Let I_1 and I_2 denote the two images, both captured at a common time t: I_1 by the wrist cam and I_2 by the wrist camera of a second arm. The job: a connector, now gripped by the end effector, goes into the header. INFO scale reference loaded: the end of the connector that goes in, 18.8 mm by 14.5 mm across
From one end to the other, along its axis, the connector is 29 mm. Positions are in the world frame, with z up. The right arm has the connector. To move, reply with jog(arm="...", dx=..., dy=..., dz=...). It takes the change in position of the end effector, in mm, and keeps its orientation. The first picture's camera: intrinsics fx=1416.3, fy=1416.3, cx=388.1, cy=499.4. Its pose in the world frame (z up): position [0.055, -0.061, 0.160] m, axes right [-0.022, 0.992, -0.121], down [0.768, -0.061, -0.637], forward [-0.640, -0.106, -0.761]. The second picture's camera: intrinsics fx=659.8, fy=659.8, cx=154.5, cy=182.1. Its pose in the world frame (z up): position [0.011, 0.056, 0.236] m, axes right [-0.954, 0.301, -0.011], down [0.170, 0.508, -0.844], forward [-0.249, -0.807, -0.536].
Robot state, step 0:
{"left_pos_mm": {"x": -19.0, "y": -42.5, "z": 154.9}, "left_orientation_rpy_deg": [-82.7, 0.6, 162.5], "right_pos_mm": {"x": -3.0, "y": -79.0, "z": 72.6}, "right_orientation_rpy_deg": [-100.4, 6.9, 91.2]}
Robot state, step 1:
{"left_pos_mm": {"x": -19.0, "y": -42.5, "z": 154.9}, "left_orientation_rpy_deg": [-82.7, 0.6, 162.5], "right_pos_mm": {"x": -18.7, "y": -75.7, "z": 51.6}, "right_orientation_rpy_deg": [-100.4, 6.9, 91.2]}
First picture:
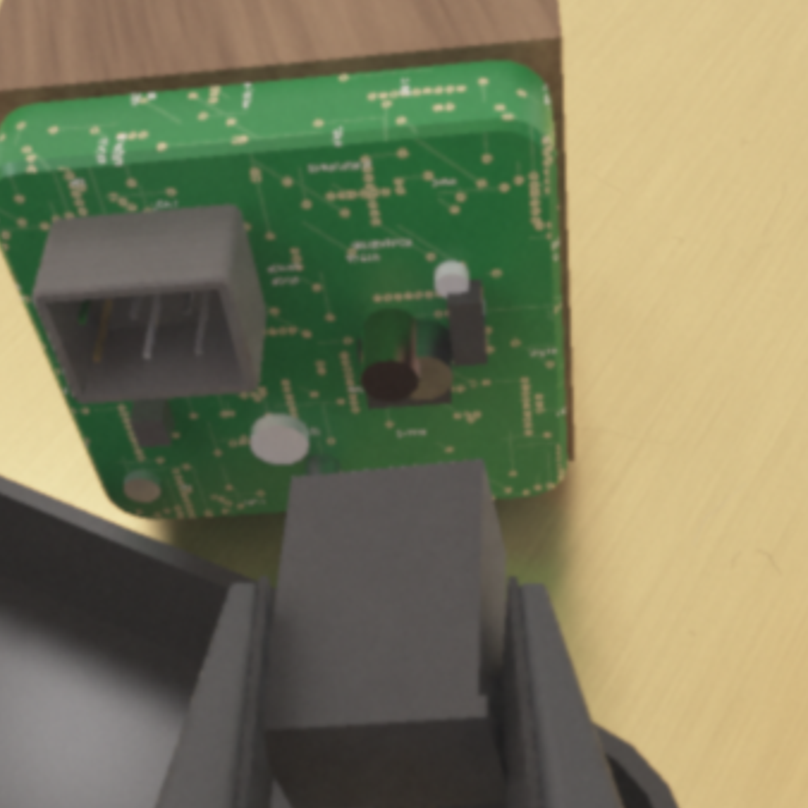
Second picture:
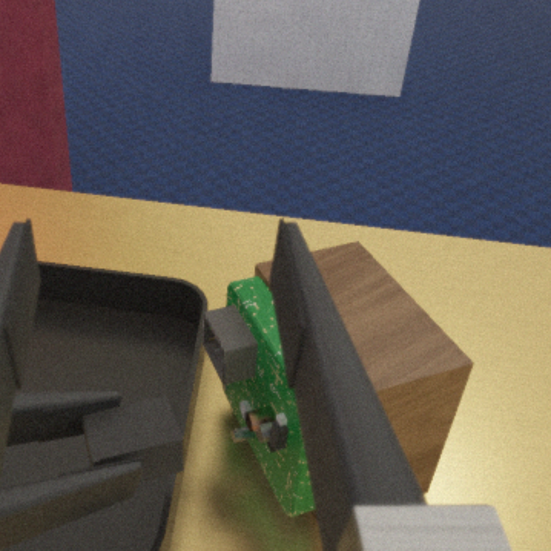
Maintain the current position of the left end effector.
jog(arm="left", dx=0.0, dy=0.0, dz=0.0)
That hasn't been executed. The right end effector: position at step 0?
{"x": -3.0, "y": -79.0, "z": 72.6}
